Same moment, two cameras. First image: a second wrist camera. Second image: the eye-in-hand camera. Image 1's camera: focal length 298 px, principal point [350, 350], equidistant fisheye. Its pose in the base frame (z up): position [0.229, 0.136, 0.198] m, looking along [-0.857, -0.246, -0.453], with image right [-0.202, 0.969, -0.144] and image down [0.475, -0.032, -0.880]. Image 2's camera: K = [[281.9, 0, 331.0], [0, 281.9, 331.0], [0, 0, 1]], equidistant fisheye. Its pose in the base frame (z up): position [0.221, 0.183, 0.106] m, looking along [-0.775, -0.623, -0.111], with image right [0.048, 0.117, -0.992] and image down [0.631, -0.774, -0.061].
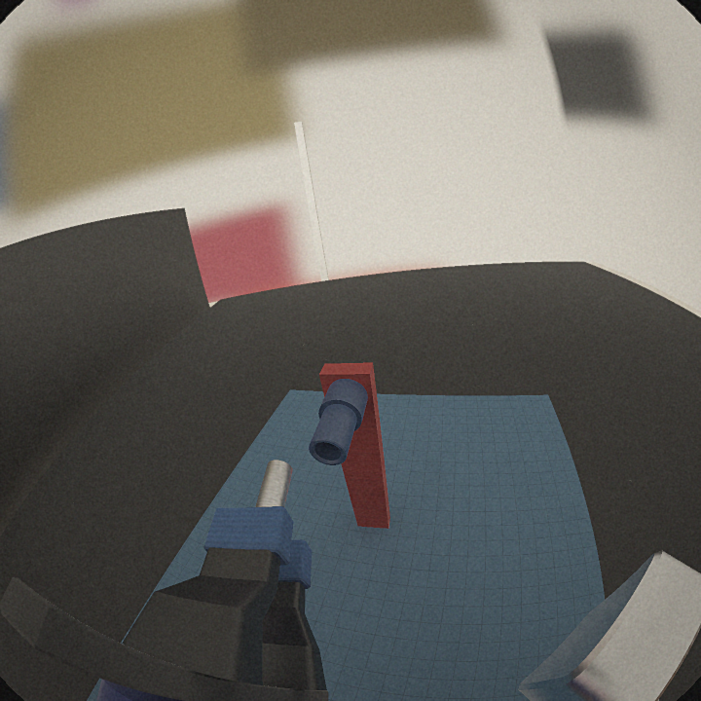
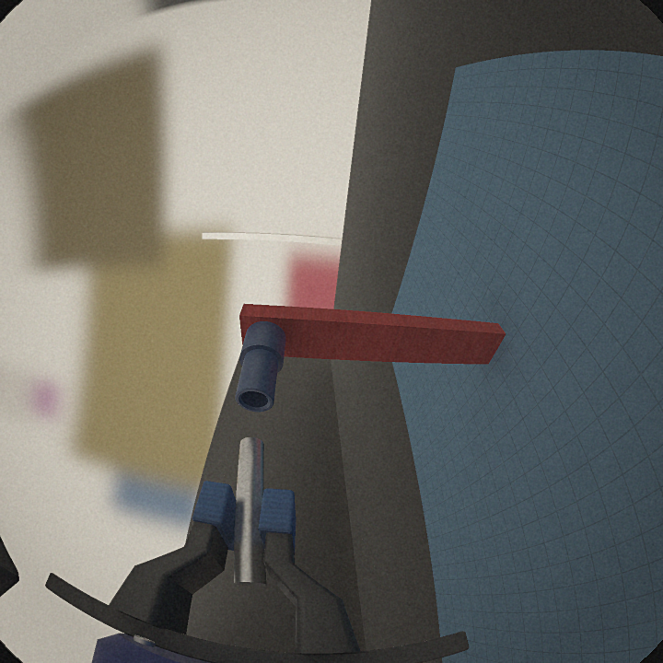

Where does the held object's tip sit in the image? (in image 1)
[279, 467]

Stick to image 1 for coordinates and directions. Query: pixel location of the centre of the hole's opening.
[327, 453]

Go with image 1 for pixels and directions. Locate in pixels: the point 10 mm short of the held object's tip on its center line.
[274, 491]

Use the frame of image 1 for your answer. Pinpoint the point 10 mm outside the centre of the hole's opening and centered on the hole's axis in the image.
[319, 474]

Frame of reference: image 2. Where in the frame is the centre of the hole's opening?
[254, 401]

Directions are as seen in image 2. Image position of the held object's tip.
[252, 444]

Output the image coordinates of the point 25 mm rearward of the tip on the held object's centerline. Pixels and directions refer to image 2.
[249, 504]

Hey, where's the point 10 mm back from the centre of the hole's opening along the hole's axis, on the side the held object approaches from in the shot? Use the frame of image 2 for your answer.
[250, 424]

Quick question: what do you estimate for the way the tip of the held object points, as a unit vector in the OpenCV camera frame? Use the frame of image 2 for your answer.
[-0.14, -0.51, 0.85]

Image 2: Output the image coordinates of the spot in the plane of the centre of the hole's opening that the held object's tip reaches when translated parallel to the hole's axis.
[255, 422]

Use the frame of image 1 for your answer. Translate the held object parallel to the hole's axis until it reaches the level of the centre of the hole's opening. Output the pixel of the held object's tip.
[289, 448]

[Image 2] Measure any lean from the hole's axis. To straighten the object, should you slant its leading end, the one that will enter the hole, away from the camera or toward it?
toward

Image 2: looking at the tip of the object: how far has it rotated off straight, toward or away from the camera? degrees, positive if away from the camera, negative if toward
+9°

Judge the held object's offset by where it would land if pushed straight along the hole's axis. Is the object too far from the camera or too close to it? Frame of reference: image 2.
Too far from the camera, by 14.6 mm.

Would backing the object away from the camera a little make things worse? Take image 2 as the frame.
Yes

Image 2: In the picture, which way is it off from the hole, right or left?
right

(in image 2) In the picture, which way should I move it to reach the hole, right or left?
left
